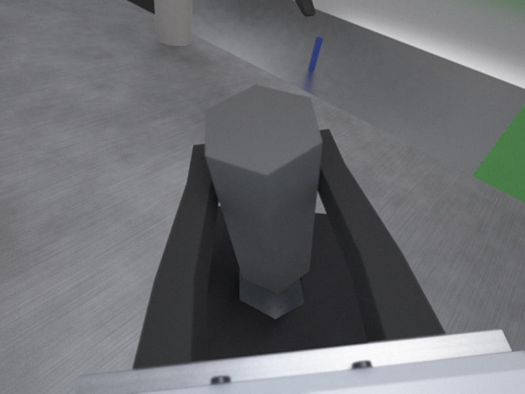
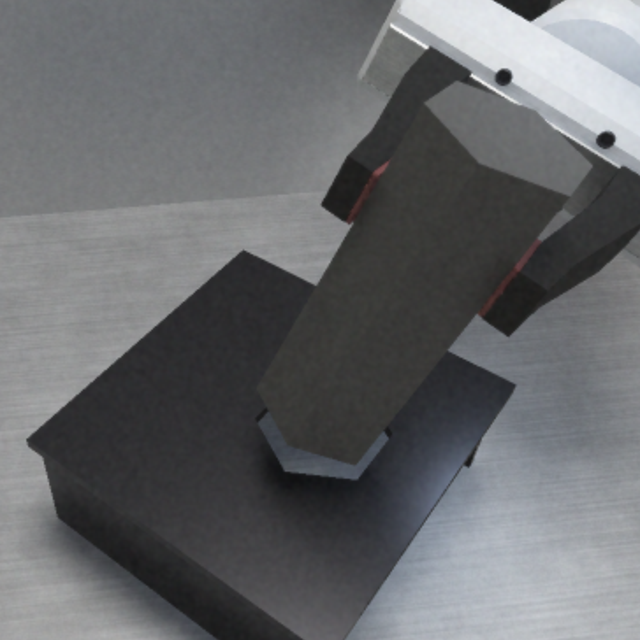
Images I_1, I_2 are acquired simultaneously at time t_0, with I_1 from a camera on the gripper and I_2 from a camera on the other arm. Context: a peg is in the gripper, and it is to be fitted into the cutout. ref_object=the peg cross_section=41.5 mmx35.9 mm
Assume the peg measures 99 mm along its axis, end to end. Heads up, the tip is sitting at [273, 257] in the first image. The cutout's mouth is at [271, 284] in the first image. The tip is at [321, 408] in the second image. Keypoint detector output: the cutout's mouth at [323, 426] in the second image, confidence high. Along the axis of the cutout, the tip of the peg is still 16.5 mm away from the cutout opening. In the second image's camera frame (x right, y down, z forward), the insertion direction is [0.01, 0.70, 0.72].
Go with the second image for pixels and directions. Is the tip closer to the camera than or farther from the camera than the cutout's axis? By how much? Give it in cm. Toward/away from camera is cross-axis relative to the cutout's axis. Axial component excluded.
Closer, 0.63 cm
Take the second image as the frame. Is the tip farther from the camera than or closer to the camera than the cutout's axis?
Closer
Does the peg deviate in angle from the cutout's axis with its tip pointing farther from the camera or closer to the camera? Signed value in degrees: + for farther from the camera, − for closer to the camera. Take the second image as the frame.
-5
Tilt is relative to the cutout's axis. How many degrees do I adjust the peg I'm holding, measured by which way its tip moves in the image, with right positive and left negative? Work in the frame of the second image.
18°
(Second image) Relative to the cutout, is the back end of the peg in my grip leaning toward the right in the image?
Yes
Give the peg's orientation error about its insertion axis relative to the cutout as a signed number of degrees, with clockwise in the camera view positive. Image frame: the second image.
-2°
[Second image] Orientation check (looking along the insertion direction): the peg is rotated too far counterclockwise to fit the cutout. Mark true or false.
True
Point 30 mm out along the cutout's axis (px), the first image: [282, 250]
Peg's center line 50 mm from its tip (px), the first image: [268, 208]
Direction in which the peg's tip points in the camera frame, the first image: [0.08, 0.56, 0.82]
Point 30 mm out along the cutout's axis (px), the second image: [333, 363]
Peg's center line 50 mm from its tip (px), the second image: [402, 291]
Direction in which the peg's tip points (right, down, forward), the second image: [-0.31, 0.67, 0.67]
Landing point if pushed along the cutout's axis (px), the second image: [316, 441]
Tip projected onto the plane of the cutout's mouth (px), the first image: [268, 274]
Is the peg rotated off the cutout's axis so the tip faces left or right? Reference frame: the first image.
Right
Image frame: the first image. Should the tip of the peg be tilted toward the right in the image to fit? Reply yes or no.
no
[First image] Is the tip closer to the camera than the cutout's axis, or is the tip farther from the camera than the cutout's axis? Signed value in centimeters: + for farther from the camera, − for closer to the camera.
0.55
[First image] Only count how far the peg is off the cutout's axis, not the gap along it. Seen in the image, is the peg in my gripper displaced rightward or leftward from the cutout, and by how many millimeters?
Leftward, 3.4 mm
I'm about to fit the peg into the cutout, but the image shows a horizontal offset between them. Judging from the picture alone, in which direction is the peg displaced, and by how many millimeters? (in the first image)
Left, 3.4 mm.
